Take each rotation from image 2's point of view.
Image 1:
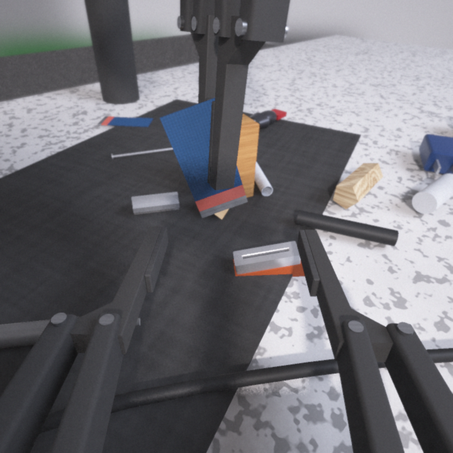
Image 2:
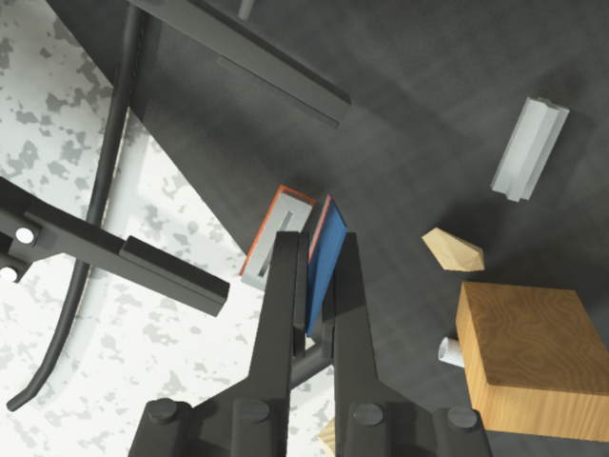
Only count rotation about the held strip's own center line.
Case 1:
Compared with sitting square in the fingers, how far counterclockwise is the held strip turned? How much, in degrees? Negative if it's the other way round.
-17
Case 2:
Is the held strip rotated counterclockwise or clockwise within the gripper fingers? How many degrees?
17° clockwise
